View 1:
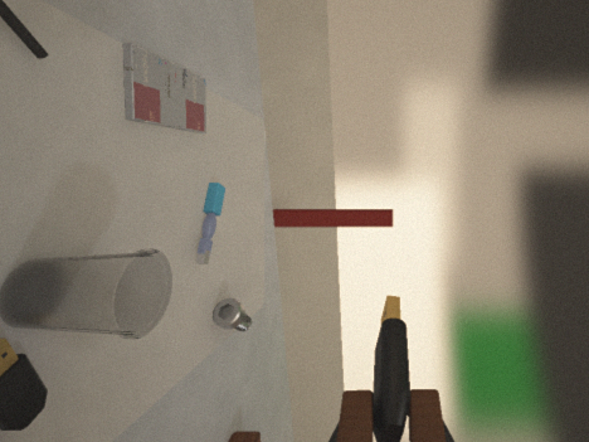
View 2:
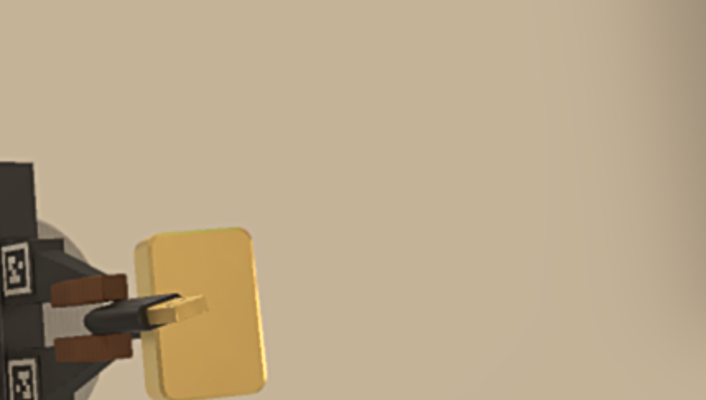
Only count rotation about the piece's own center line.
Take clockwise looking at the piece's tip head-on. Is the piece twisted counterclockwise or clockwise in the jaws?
Counterclockwise
